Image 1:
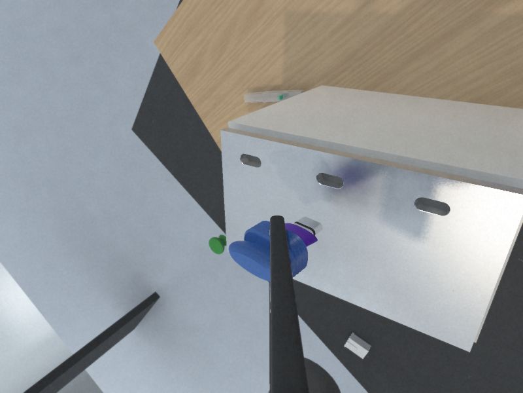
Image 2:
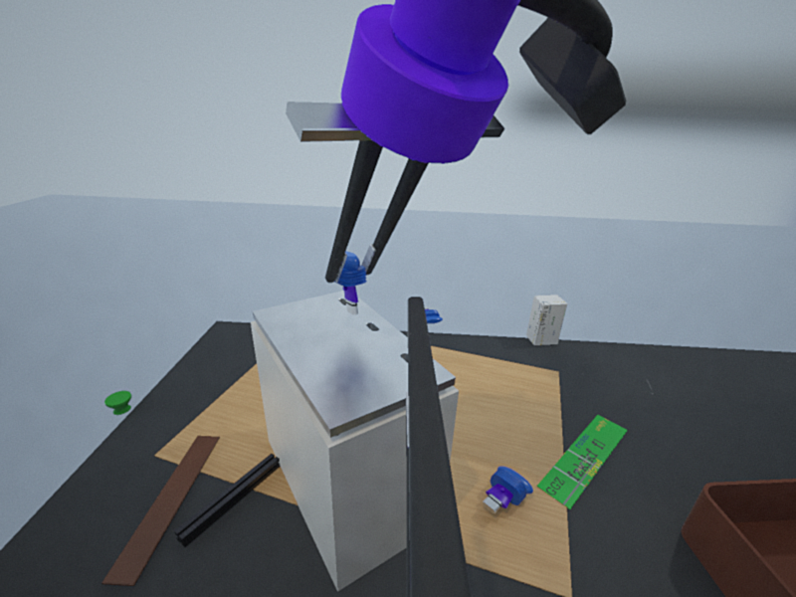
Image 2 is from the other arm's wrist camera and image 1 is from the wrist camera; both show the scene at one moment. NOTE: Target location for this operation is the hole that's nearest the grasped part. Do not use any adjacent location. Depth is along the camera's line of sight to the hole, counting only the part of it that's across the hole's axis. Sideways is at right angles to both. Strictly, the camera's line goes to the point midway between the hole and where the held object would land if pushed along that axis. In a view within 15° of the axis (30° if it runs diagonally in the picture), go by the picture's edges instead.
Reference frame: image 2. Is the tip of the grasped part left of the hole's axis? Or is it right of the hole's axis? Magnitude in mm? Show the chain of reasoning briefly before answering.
Leading end at (352, 312), hole at (372, 326)
Gap along the axis ≈ 16.3 mm
Pushed straight in, it lands at (353, 332)
Its miss has a component of 19.4 px left
Scale that way ≈ 1.38 px/mm
Offset = 19.4 / 1.38 = 14.1 mm
Answer: Left, 14.1 mm
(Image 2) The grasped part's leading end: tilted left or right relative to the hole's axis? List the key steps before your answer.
Leading end at (352, 312)
30 mm back along its center line: (348, 271)
If it were straight, that would be at (351, 272)
The difference has a component of 3.7 px left
At about 1.5 px/mm, that's 3.7 / 1.5 = 2.5 mm
Its tail end leans asin(2.5 / 30) = 5° that way, so its leading end points right
Answer: Right
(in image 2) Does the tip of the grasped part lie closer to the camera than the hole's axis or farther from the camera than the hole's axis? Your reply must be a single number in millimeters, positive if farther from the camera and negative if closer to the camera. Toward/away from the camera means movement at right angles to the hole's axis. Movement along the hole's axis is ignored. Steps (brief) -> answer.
Image 2: leading end at (352, 312), hole at (372, 326)
Image 1: leading end at (312, 223), hole at (329, 180)
Let g be the gap along the axis, d the offset away from image 2's camera, and s the offset to the right in image 2
s ≈ -14.1 mm
In image 2 it looks 10.1 mm out along the axis: 0.86 g + 0.51 d + 0.01 s = 10.1
In image 1 it looks 9.9 mm across the axis (down is positive): -0.98 d - 0.18 s = 9.9
Solving: g = 16.4 mm, d = -7.5 mm
Answer: -7.5
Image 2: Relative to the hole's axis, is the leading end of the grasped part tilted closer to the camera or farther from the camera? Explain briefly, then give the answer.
If it were straight, the grasped part would be seen about 62° from end-on
It's seen about 69° from end-on
Its tail end leans 69 - 62 = 7° farther from the camera, so its leading end points closer to the camera
Answer: Closer
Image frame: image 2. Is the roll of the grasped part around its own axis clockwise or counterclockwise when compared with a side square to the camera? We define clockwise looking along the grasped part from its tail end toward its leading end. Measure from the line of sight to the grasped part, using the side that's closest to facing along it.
Counterclockwise
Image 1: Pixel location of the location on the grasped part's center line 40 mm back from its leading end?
(255, 263)
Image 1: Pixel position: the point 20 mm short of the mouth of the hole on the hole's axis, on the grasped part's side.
(311, 196)
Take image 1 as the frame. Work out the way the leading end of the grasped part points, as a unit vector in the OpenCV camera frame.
[0.67, -0.35, 0.65]
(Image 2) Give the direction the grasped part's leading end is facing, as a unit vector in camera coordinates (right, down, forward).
[0.06, 0.94, 0.33]
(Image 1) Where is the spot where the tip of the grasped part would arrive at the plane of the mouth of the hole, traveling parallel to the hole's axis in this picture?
(326, 209)
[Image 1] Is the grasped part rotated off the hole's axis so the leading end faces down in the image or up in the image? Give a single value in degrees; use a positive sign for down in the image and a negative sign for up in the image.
7
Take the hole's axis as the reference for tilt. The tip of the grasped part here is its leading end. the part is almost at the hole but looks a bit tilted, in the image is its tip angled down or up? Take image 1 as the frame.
its tip is angled down.
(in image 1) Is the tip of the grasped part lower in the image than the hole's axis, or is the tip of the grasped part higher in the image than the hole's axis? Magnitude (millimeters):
Lower, 9.3 mm
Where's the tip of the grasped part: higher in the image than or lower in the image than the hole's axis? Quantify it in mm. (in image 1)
Lower, 9.3 mm
